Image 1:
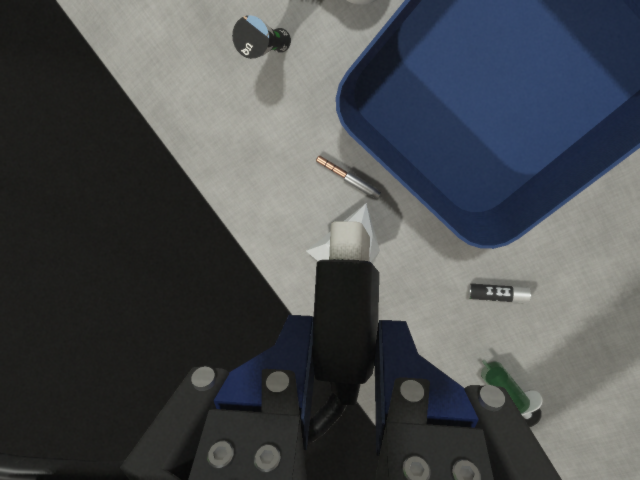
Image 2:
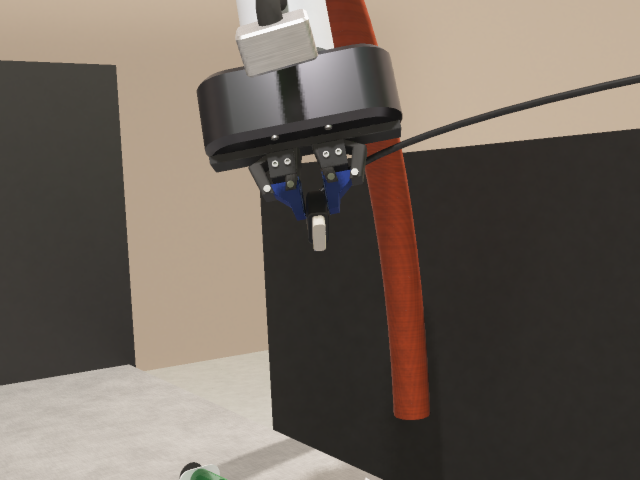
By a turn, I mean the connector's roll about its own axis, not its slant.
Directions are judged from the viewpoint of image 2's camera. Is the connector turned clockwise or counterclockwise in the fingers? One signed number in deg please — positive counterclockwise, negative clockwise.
-9.4
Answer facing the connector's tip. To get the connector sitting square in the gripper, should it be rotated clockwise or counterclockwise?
counterclockwise
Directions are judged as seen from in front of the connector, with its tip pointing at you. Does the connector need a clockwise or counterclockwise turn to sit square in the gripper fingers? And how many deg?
9.4 deg counterclockwise
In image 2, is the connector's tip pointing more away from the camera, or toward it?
toward
